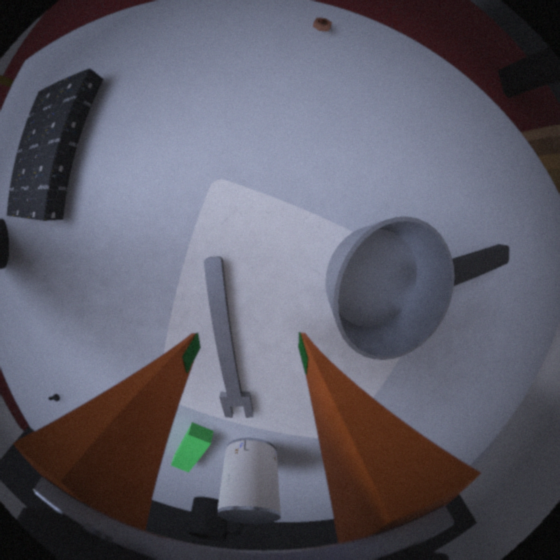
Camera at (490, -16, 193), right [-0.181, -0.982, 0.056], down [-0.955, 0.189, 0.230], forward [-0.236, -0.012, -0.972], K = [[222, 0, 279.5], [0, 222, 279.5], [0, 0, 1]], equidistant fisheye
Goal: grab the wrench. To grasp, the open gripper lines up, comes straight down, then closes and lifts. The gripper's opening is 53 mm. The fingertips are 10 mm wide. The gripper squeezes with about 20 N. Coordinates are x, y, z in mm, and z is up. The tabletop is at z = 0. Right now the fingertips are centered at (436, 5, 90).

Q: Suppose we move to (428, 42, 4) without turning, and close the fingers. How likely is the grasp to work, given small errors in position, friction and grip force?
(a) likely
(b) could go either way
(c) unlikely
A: a
